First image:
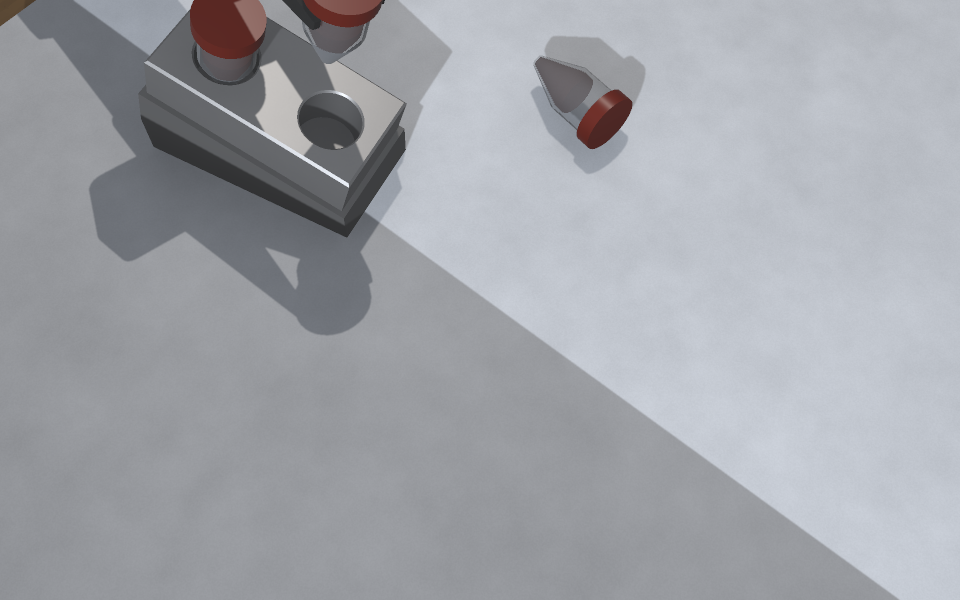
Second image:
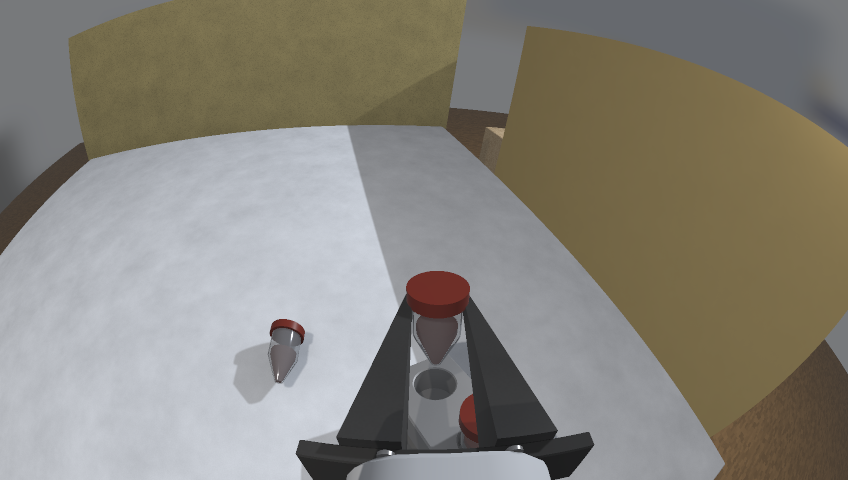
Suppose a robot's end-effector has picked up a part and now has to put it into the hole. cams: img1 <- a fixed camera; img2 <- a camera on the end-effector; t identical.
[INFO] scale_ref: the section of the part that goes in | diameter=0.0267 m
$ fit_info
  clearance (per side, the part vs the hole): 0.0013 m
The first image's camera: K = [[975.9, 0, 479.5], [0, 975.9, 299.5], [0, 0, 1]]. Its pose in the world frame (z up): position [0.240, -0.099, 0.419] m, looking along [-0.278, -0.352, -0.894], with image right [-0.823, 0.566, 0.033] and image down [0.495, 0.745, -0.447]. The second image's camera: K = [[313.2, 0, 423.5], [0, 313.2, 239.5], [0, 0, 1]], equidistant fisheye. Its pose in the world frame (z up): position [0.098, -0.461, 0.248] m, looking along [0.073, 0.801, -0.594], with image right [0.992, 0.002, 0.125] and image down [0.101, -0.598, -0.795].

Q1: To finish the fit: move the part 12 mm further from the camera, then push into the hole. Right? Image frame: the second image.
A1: Yes. It's already straight, so go ahead.
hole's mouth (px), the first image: (331,119)
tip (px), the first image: (327,57)
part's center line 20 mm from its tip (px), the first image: (333,30)
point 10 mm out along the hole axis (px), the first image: (333,108)
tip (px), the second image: (435,361)
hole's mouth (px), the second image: (434,382)
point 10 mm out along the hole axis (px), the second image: (435,373)
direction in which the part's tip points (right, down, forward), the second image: [0.00, 0.92, 0.40]
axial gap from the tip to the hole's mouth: 34 mm
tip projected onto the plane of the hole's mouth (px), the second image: (434,396)
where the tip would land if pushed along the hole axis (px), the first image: (319,98)
